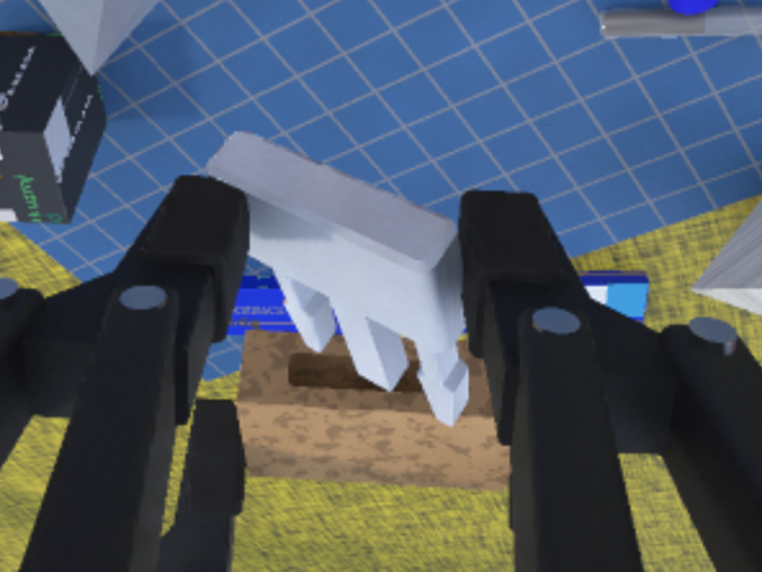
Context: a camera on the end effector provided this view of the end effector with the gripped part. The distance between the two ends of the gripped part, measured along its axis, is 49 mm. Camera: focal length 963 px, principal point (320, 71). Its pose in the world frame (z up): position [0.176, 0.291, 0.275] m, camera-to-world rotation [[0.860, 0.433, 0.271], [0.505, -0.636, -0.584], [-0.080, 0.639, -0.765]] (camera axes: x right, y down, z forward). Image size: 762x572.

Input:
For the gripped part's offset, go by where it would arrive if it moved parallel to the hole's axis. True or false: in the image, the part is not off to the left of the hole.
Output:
True

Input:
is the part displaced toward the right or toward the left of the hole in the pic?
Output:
toward the right

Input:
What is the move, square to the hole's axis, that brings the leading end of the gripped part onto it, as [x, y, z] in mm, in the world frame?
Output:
[-1.9, 0.6, -12.2]

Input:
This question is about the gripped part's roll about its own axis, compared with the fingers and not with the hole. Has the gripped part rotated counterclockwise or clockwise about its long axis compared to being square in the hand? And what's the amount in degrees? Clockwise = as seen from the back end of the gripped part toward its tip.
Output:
31° clockwise

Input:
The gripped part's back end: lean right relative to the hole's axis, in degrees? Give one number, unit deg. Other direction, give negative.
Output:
-11

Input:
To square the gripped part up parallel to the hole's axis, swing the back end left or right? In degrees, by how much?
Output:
11° right

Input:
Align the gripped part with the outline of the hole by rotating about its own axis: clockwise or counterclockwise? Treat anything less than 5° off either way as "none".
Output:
Counterclockwise

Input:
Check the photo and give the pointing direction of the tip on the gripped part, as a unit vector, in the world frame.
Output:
[0.66, -0.74, -0.12]

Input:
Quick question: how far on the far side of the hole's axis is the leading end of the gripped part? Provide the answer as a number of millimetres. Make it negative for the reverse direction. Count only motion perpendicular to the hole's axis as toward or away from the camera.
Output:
-12.3

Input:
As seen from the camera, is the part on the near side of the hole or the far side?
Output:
near

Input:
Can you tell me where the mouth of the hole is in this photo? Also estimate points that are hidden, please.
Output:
(374, 373)

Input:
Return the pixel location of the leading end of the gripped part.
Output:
(384, 370)

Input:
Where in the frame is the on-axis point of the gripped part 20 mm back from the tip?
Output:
(362, 307)

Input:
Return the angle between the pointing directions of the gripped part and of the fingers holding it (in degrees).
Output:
62

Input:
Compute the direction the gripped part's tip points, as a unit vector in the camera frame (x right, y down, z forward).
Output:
[0.21, 0.68, 0.70]
